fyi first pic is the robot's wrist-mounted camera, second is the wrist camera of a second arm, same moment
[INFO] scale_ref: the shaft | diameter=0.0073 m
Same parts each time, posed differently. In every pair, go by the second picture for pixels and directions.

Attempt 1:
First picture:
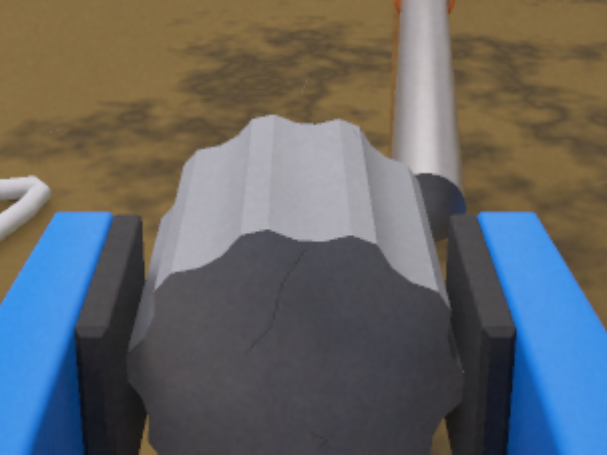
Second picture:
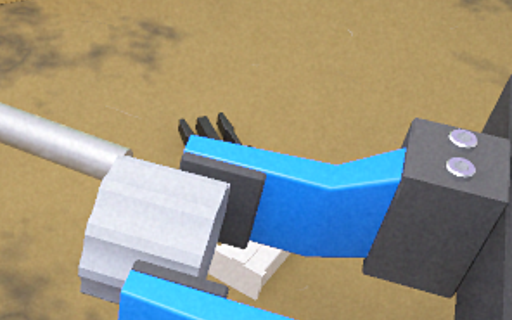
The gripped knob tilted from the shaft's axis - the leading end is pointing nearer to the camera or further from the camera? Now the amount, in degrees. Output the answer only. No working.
5° nearer
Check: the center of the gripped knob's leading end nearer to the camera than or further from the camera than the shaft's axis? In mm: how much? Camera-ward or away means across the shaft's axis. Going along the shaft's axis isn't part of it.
6.4 mm nearer

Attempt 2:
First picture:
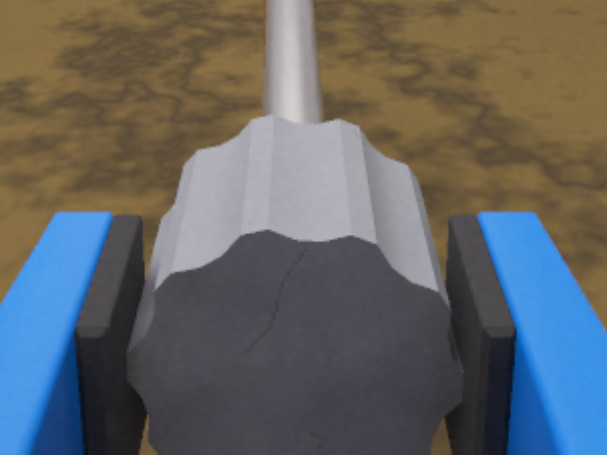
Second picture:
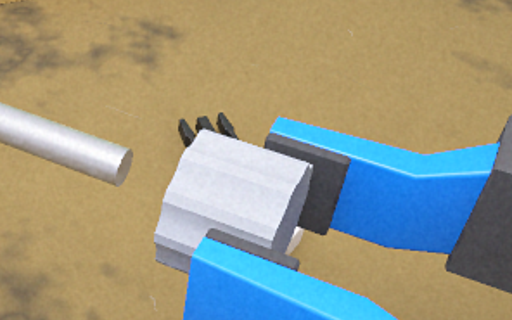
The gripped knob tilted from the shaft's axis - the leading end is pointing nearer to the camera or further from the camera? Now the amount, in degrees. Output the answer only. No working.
2° further
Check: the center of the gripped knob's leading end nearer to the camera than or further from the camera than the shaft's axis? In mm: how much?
1.1 mm further

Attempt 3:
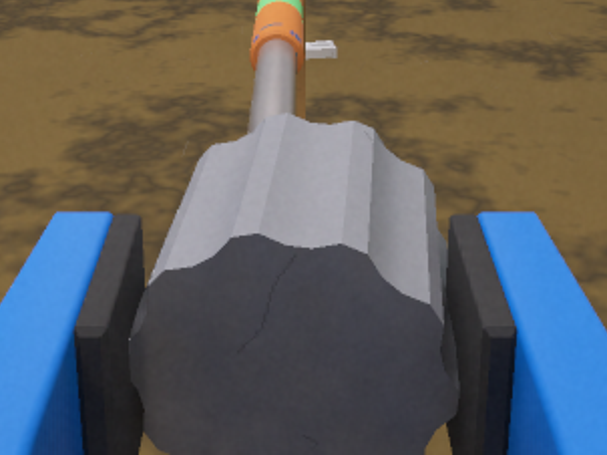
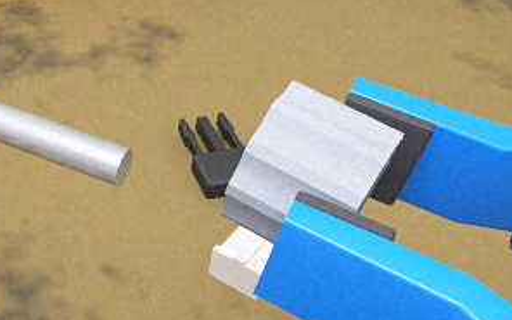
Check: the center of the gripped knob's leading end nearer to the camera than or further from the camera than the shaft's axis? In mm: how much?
3.0 mm nearer

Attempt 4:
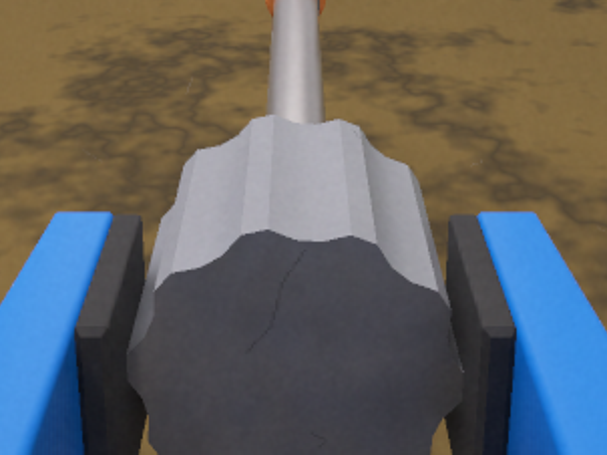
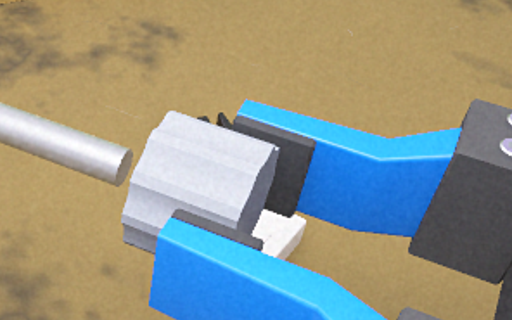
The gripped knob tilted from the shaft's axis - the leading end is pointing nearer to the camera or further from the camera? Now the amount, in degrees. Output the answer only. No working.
0°
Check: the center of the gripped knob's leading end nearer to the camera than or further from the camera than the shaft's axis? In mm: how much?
0.0 mm

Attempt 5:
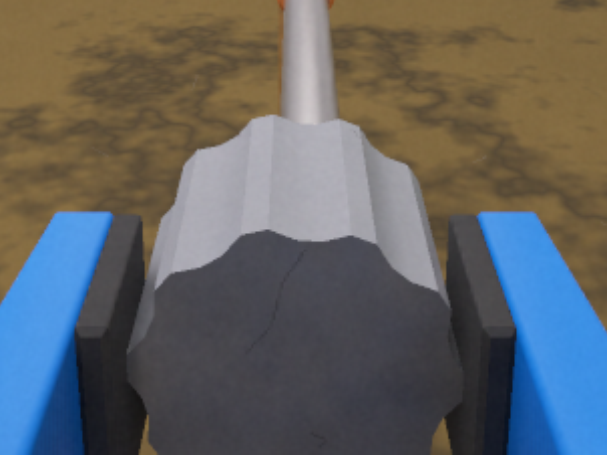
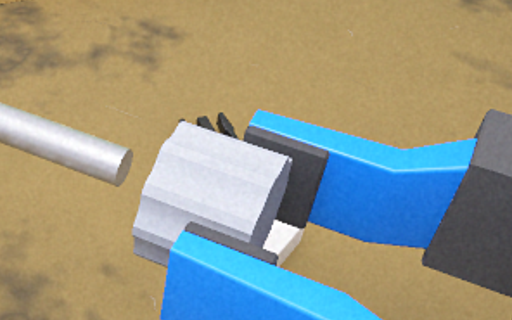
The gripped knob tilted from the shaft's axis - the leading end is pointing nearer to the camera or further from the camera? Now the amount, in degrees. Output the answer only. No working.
0°
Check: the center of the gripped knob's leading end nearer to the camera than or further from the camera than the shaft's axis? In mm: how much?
1.2 mm nearer
